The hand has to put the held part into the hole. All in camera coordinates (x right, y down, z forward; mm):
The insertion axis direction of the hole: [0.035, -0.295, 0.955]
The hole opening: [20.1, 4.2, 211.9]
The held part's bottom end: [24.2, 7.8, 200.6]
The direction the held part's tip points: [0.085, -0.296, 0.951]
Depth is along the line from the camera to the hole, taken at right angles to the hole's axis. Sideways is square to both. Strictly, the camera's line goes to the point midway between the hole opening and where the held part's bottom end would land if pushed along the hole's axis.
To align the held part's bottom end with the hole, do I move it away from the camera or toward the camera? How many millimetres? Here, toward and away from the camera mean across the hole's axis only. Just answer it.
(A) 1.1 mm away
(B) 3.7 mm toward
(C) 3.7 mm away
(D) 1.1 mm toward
D
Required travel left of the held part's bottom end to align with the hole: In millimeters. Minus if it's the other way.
+4.4
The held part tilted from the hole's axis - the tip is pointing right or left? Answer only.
right
